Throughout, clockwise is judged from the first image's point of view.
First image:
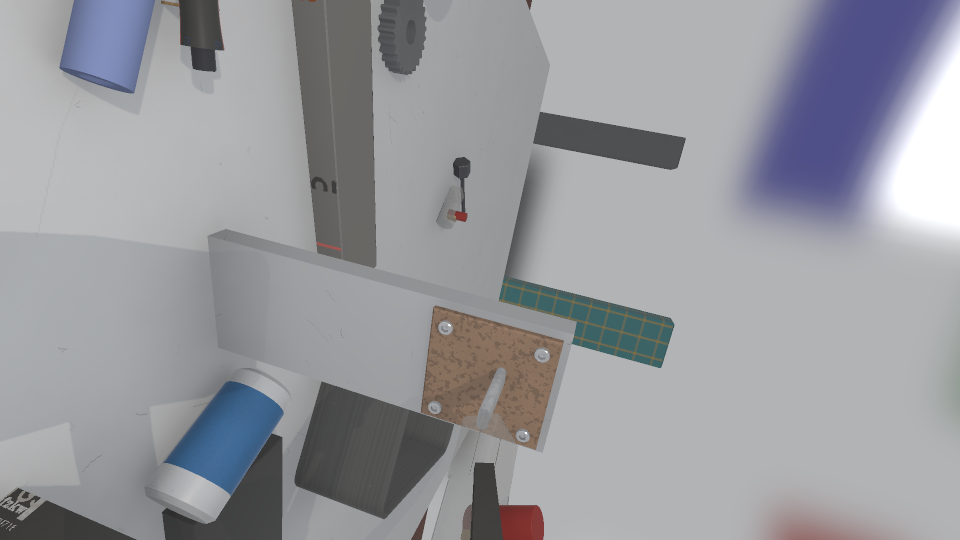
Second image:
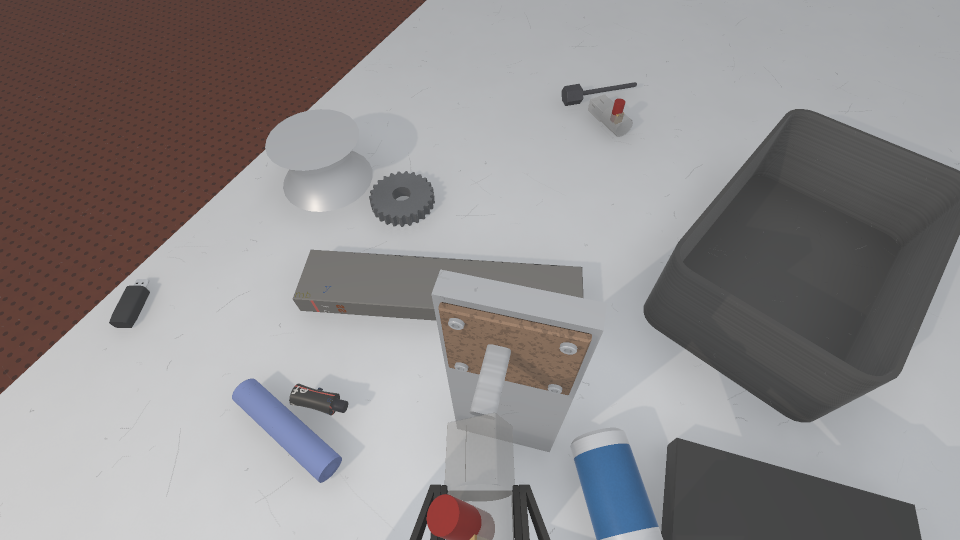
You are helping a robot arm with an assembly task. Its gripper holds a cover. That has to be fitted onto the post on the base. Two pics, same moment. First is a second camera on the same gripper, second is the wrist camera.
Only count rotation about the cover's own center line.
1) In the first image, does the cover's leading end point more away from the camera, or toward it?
away
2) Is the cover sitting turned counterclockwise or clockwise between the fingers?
counterclockwise
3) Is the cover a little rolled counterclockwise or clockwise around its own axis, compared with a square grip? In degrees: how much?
28° counterclockwise
